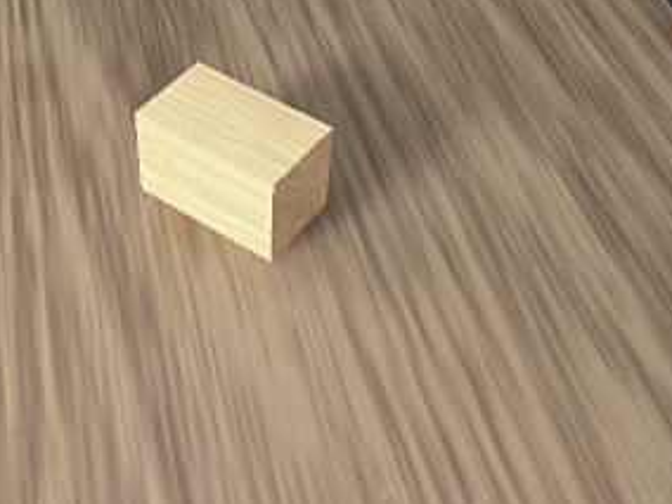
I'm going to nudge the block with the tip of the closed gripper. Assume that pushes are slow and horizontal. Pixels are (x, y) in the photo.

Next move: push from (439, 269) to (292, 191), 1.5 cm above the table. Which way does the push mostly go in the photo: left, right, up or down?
left

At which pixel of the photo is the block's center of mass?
(233, 159)

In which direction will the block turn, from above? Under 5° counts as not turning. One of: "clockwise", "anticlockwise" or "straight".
straight
